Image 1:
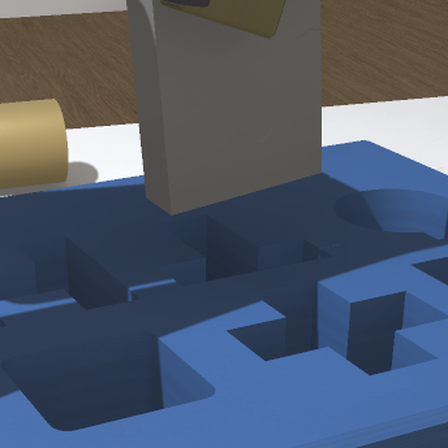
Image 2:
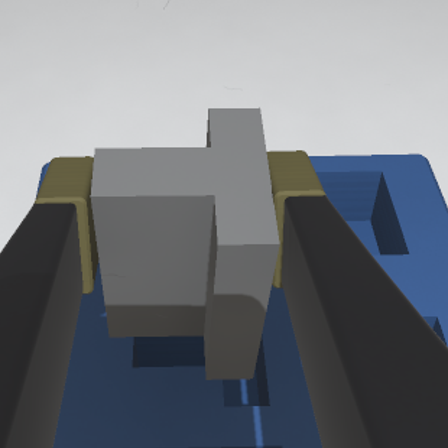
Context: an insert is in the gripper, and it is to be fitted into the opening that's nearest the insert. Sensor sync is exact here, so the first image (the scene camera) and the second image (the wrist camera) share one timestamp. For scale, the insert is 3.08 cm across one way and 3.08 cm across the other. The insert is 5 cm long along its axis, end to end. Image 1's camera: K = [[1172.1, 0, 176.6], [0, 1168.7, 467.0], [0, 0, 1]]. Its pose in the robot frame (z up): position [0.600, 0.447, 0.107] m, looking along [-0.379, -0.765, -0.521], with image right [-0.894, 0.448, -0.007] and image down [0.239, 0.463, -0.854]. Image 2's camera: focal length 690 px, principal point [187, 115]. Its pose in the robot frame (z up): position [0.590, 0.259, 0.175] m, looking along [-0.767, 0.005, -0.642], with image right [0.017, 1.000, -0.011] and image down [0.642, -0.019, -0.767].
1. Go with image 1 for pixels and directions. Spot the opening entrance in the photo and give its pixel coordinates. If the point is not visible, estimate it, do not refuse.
[218, 243]
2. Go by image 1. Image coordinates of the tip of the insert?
[207, 168]
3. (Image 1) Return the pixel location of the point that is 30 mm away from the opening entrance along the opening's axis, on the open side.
[220, 81]
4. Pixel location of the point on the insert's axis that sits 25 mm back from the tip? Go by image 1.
[197, 30]
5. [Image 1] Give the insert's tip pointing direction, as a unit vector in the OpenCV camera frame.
[0.08, 0.81, 0.58]
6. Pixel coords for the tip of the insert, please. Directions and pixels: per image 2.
[178, 313]
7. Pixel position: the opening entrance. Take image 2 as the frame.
[198, 344]
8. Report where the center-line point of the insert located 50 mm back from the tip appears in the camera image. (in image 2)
[181, 171]
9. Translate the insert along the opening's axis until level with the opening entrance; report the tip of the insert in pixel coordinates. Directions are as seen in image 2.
[179, 346]
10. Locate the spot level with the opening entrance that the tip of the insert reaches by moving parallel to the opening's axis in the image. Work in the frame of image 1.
[206, 236]
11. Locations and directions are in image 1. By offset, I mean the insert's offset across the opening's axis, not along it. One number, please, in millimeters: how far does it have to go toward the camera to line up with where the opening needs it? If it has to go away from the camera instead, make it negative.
+3.7 mm
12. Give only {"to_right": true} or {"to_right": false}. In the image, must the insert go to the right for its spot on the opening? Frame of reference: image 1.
{"to_right": true}
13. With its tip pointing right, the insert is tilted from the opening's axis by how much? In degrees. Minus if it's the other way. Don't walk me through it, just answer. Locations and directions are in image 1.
4
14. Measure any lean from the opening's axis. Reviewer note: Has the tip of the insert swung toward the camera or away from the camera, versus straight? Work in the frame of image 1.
The tip has swung 4° away from the camera.
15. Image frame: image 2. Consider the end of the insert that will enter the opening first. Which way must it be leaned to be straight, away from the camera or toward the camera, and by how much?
Toward the camera, 6°
